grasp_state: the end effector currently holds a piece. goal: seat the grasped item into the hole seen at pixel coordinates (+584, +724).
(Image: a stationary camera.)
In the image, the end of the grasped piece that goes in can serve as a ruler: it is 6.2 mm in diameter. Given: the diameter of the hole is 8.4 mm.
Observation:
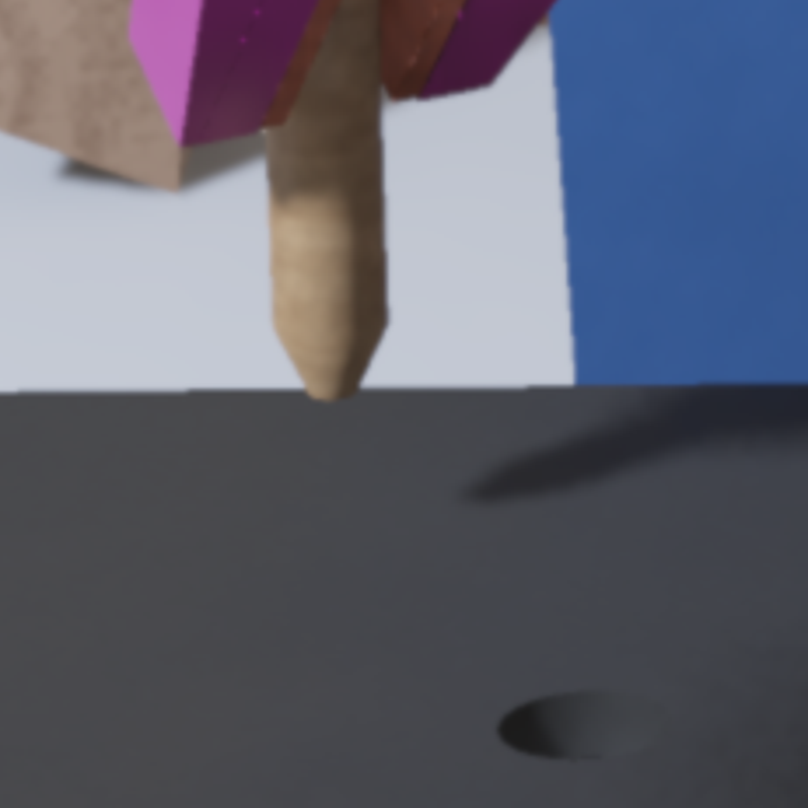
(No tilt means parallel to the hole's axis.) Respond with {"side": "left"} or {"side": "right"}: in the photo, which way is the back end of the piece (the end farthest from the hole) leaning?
{"side": "right"}
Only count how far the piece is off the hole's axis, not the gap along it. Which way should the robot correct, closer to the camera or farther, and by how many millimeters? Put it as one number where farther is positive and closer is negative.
-26.3 mm
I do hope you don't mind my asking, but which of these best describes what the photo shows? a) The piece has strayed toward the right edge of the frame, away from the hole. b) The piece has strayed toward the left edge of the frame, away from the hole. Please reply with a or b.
b
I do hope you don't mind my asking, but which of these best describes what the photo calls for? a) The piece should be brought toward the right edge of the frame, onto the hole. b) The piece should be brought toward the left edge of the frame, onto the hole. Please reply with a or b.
a
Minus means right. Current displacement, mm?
11.4 mm
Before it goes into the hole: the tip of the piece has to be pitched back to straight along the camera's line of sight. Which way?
Toward the lens
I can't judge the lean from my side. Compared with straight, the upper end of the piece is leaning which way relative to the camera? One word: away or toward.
toward
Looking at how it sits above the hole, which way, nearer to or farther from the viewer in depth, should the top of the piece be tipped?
Away from the viewer
